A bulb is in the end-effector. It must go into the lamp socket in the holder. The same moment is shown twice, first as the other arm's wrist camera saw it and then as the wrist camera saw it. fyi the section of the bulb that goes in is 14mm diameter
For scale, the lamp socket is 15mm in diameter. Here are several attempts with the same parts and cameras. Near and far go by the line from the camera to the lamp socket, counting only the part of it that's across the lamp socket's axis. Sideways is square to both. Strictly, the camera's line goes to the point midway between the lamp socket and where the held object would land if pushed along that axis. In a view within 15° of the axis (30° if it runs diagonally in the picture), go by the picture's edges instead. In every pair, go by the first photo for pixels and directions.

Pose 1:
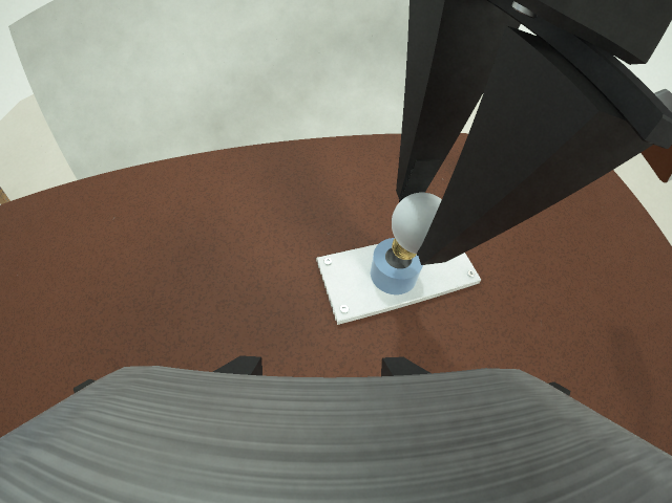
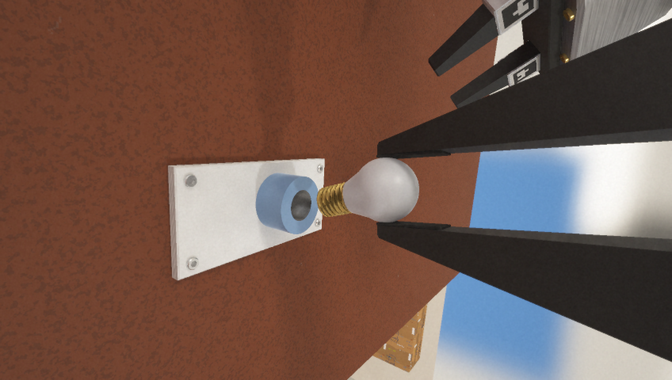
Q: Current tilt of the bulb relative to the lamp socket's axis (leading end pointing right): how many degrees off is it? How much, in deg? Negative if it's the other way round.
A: -8
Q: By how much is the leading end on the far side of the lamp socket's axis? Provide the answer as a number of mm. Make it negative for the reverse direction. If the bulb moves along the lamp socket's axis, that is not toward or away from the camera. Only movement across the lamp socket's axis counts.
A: -3.2
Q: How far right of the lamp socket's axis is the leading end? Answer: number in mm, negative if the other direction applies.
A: 1.5
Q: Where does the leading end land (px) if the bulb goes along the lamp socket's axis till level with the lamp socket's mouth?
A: [400, 262]
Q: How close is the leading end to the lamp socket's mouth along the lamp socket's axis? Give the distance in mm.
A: 13.2 mm

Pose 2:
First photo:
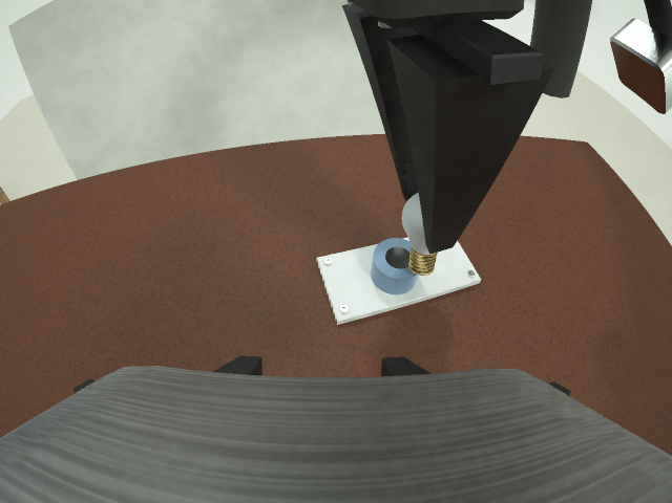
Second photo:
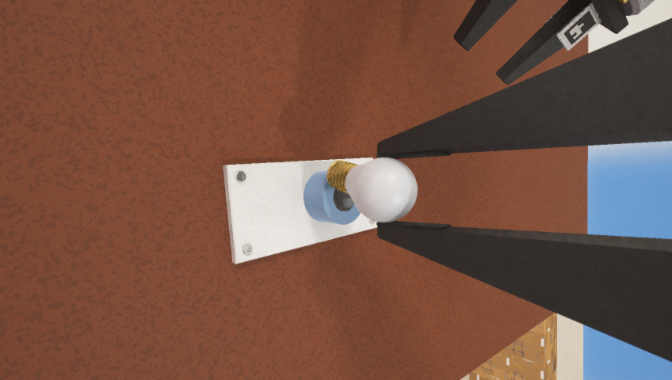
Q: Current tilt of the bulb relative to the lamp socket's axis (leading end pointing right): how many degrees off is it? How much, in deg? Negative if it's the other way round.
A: 8
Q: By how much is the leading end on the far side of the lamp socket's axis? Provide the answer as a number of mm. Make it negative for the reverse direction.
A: -4.7
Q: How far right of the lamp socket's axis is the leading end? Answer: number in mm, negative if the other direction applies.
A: 13.0
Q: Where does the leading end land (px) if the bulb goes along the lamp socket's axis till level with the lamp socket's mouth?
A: [419, 271]
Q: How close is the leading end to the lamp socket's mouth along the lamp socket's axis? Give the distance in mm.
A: 4.2 mm

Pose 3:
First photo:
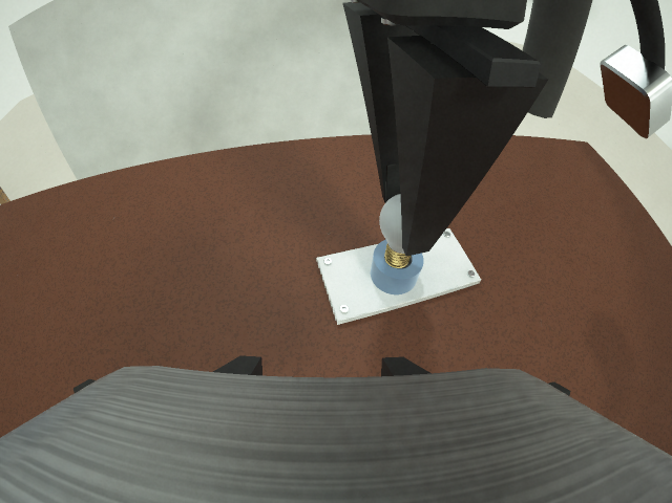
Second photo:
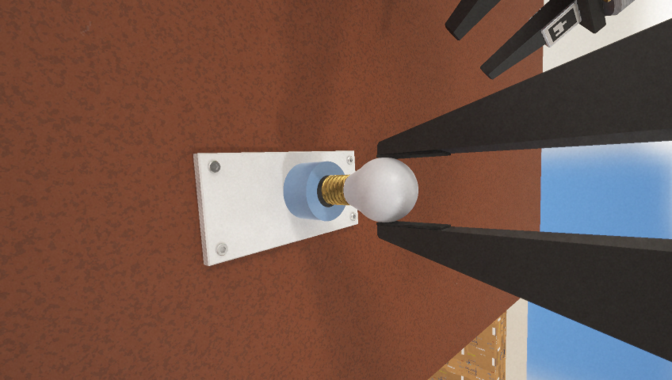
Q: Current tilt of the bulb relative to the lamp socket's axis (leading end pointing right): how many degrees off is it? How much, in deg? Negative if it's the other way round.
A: 0
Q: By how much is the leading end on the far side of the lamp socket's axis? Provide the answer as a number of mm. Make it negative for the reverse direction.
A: -1.2
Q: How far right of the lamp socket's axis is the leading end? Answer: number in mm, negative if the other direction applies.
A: -1.0
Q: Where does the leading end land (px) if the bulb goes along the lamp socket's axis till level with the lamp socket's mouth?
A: [396, 258]
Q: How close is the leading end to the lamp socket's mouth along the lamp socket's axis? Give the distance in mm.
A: 0.2 mm

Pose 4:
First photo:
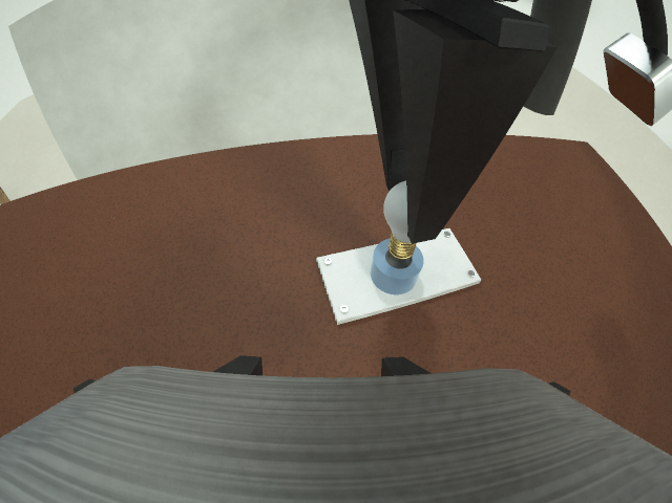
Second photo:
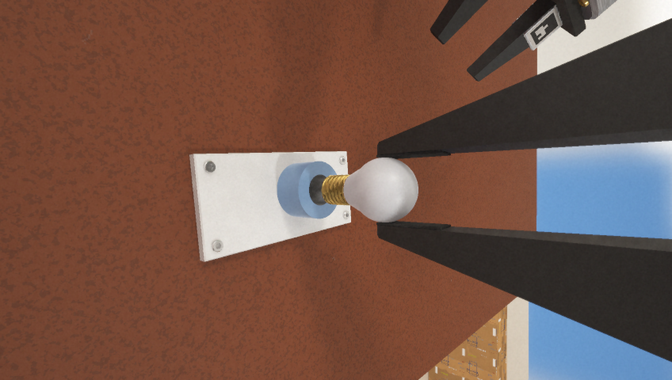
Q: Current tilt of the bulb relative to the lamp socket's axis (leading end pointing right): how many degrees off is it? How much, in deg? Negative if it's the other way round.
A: 0
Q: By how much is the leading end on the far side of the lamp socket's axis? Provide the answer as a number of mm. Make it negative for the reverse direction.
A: 0.0
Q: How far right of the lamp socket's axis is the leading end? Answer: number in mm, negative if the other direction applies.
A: 0.0
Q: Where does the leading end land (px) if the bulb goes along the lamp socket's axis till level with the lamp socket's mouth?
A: [398, 257]
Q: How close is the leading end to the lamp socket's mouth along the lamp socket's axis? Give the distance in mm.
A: 7.2 mm

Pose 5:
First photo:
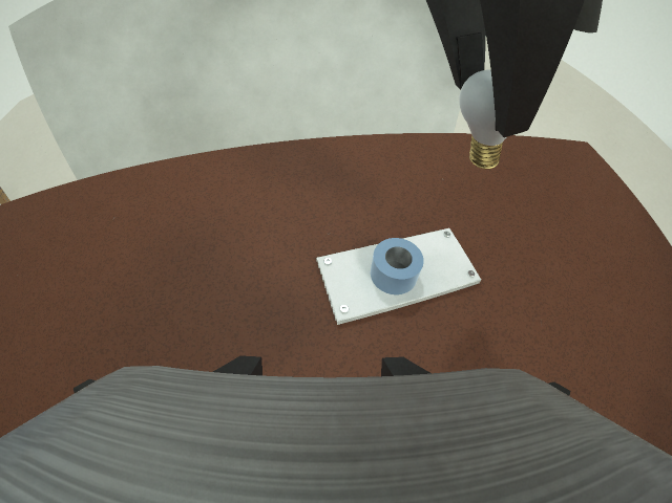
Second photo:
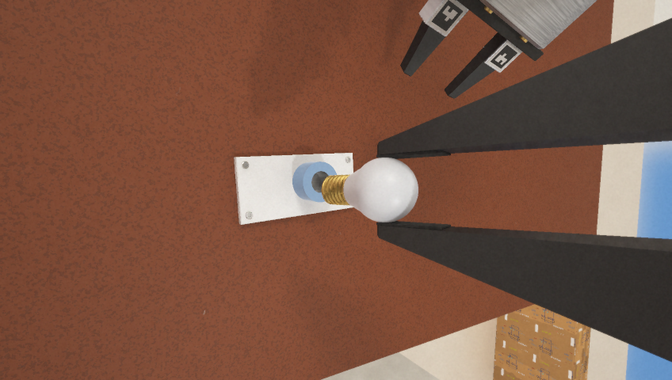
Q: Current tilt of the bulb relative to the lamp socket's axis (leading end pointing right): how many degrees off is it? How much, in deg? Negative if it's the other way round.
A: 9
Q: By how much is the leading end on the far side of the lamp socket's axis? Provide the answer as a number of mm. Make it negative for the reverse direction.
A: 20.5
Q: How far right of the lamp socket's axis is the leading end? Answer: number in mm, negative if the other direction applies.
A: 24.0
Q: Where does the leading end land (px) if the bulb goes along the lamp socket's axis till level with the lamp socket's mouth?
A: [448, 246]
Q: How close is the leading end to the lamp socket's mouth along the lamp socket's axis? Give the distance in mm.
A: 62.5 mm

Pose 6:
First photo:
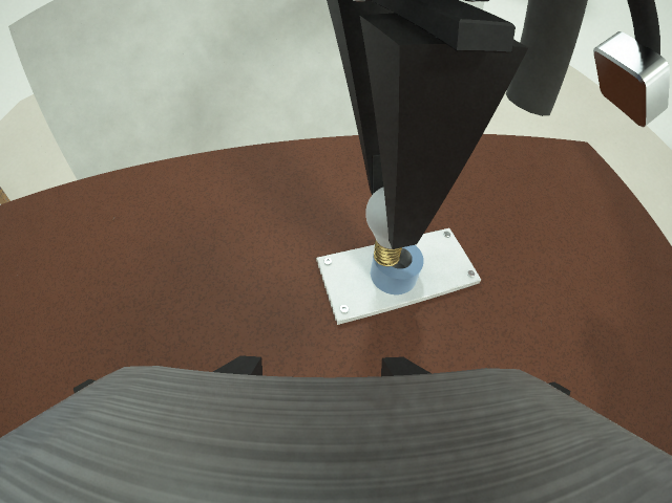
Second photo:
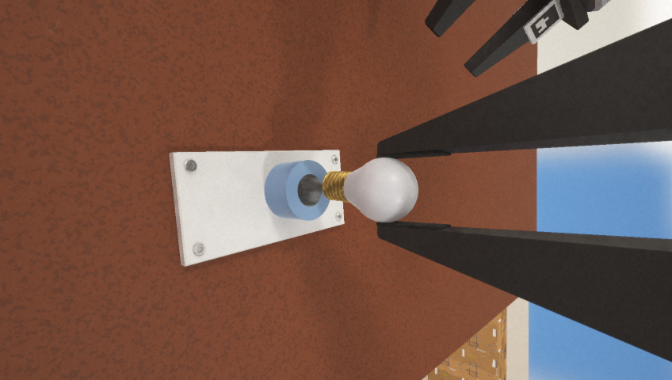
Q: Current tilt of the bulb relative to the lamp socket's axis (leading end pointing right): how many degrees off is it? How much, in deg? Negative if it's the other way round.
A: 2
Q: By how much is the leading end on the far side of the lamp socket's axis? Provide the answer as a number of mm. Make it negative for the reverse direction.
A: -6.1
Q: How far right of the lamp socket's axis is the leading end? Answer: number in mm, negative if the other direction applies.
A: -6.5
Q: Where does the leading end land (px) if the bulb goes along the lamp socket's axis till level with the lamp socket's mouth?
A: [384, 263]
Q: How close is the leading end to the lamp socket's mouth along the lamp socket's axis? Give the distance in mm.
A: 5.5 mm
